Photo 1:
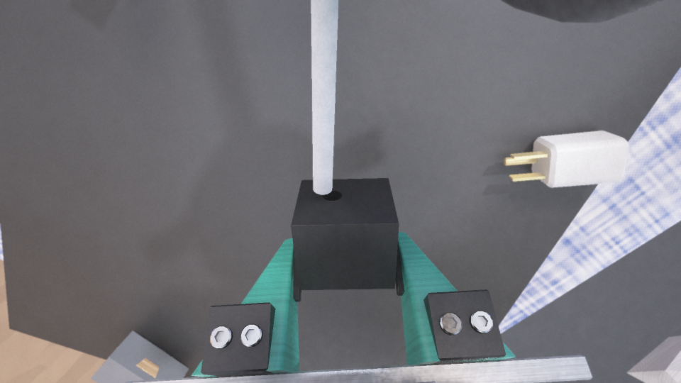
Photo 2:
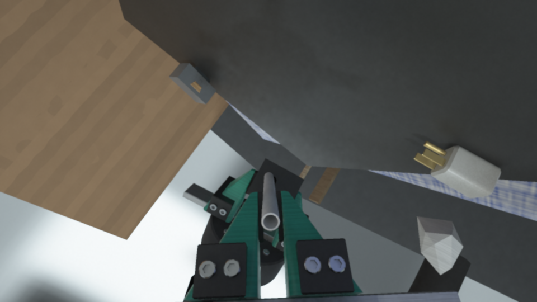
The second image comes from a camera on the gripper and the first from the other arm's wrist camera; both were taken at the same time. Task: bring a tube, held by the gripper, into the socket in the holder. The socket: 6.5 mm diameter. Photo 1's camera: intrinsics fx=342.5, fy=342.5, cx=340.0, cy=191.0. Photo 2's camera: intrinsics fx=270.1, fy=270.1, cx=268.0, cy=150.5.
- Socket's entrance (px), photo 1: [332, 195]
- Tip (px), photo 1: [322, 188]
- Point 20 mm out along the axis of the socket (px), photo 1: [329, 138]
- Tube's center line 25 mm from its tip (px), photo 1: [323, 120]
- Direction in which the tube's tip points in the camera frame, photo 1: [-0.04, 0.78, 0.63]
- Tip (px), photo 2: [268, 176]
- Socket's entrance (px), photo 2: [271, 180]
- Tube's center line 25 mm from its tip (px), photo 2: [269, 183]
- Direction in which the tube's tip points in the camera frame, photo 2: [-0.01, -0.06, 1.00]
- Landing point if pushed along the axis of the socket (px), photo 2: [268, 176]
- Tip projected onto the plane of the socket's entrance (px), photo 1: [323, 194]
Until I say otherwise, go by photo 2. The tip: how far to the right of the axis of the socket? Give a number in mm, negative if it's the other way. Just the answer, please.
-2.2
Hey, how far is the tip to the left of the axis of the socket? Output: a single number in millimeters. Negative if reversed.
2.2
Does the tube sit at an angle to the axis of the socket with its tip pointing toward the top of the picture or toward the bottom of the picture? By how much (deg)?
9.6 deg up
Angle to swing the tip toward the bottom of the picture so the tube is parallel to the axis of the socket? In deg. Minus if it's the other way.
9.6
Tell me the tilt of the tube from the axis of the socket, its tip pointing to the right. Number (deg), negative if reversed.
0.2
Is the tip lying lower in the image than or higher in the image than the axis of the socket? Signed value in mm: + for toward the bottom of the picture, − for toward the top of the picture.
-2.6
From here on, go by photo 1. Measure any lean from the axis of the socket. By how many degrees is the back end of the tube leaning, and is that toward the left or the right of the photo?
3.8°, toward the right.
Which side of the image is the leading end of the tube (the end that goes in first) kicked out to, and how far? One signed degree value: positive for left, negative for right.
3.8°
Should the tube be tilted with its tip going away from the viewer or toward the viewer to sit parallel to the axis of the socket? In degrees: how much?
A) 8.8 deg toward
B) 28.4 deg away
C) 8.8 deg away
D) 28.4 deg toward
A
